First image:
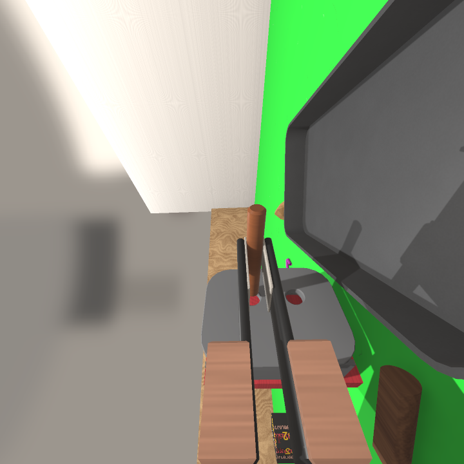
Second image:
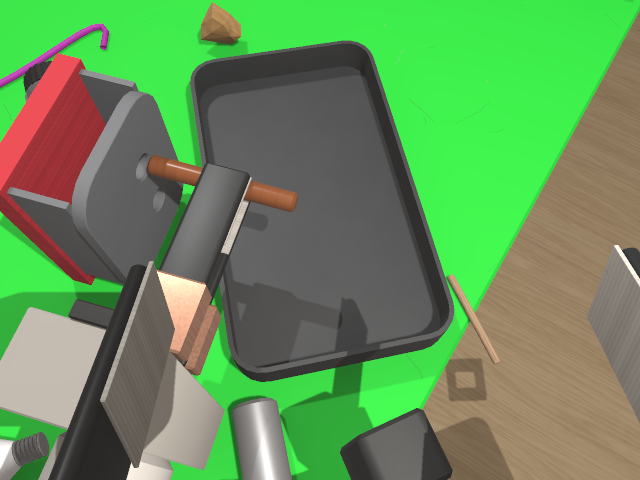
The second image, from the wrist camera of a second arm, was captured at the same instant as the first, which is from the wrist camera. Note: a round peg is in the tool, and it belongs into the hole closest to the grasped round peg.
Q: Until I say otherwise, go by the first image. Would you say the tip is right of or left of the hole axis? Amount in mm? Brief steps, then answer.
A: Tip at (251, 291), hole at (251, 296)
Gap along the axis ≈ 2.3 mm
Pushed straight in, it lands at (251, 293)
Its miss has a component of 0.0 px right
Scale that way ≈ 1.38 px/mm
Offset = 0.0 / 1.38 = 0.0 mm
So: 0.0 mm
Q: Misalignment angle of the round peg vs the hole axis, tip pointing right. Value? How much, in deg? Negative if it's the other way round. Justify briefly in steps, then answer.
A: Tip at (251, 291)
50 mm back along its center line: (255, 240)
If it were straight, that would be at (253, 240)
The difference has a component of 1.1 px right
At about 1.77 px/mm, that's 1.1 / 1.77 = 0.6 mm
Its back end leans asin(0.6 / 50) = 1° that way, so its tip points left
So: -1
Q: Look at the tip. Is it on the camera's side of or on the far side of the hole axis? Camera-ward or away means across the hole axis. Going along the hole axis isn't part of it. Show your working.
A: The first image: tip at (251, 291), hole at (251, 296)
The second image: tip at (150, 164), hole at (143, 167)
Let g be the gap along the axis, d the offset away from the first image's camera, and s the offset to the right in the first image
s ≈ 0.0 mm
In the first image it looks 3.7 mm out along the axis: 0.54 g + 0.84 d = 3.7
In the second image it looks 2.8 mm out along the axis: 0.91 g + 0.22 d + 0.34 s = 2.8
Solving: g = 2.4 mm, d = 2.9 mm
So: far side
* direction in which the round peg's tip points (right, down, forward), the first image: [0.03, 0.77, 0.64]
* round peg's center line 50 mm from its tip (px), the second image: (251, 191)
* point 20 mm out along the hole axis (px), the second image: (183, 178)
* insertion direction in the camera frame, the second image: [-0.96, -0.26, 0.09]
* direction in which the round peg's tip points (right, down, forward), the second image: [-0.96, -0.26, 0.08]
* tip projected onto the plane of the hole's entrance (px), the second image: (146, 162)
